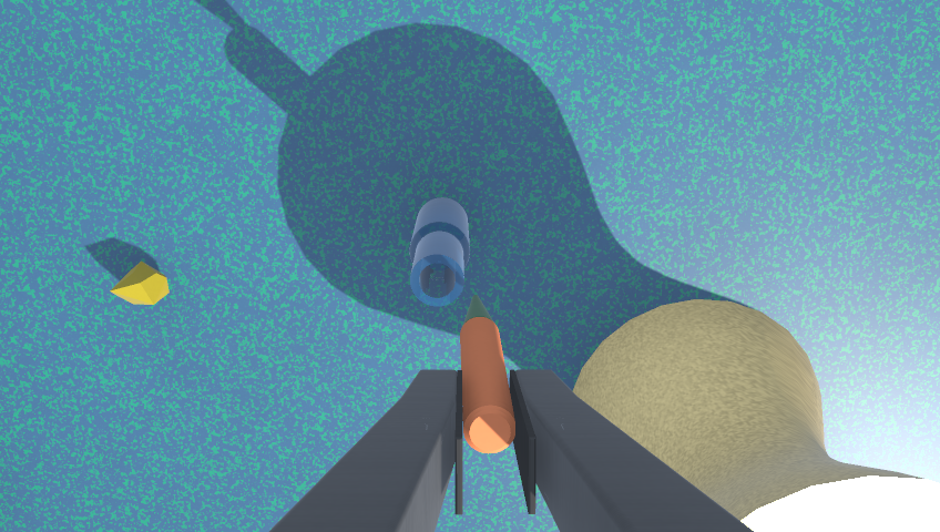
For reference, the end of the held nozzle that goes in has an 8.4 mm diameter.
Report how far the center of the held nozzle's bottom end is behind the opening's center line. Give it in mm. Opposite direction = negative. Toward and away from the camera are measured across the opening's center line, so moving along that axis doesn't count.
3.6
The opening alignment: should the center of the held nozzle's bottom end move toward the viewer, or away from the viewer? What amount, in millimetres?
toward, 3.6 mm
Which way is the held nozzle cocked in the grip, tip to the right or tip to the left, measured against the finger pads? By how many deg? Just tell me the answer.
left, 1°
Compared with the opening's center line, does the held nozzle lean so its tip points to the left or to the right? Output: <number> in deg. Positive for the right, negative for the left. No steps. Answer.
0
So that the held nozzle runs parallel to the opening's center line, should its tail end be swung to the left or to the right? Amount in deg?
0°
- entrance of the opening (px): [437, 280]
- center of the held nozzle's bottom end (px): [475, 297]
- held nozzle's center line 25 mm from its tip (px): [479, 330]
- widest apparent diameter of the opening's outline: 36 px
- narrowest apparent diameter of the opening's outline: 35 px
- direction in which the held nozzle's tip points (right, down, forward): [-0.02, -0.26, 0.97]
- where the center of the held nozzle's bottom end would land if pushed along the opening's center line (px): [475, 293]
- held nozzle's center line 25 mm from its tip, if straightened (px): [478, 330]
